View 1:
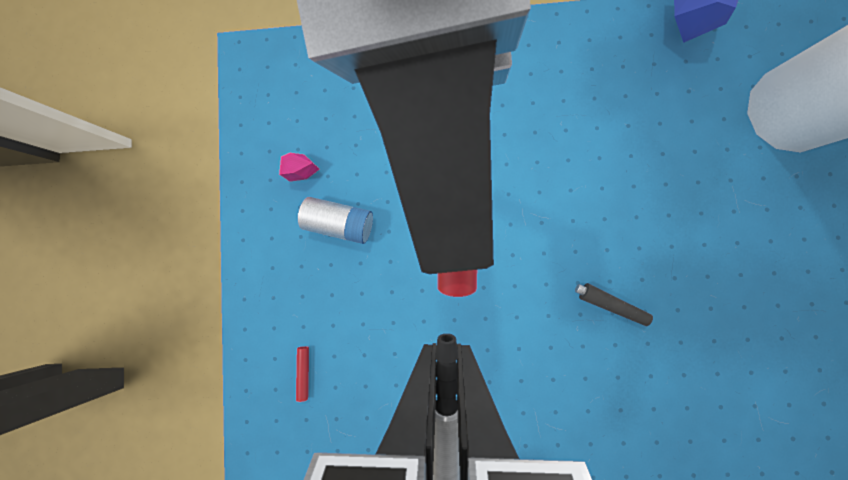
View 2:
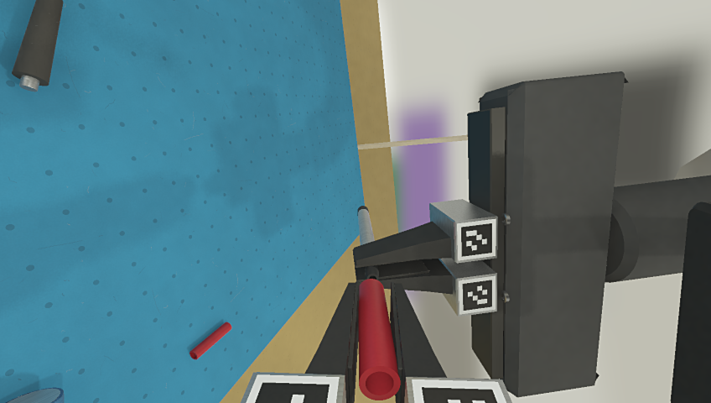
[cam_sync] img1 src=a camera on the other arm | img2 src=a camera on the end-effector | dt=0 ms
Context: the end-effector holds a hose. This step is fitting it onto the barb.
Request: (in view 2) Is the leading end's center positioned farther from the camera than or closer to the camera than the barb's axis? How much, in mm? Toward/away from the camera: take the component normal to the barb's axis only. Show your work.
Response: View 2: leading end at (371, 290), barb at (372, 279)
View 1: leading end at (457, 289), barb at (446, 338)
Let g be the gap along the axis, d the offset away from view 2's camera, and s the offset to the right in view 2
s ≈ -1.2 mm
In view 2 it looks 3.7 mm out along the axis: 0.46 g + 0.89 d + 0.01 s = 3.7
In view 1 it looks 11.1 mm out along the axis: 0.84 g - 0.02 d - 0.55 s = 11.1
Solving: g = 12.4 mm, d = -2.2 mm
Answer: Closer, 2.2 mm
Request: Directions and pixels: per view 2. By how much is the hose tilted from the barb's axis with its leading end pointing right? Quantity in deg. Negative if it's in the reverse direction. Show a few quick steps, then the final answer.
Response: Leading end at (371, 290)
30 mm back along its center line: (376, 351)
If it were straight, that would be at (378, 351)
The difference has a component of 1.9 px left
At about 4.0 px/mm, that's 1.9 / 4.0 = 0.5 mm
Its back end leans asin(0.5 / 30) = 1° that way, so its leading end points right
Answer: 1
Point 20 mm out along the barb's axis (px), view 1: (447, 260)
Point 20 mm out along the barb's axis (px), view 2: (376, 308)
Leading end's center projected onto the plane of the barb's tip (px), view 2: (369, 273)
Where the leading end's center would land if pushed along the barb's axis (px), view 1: (456, 335)
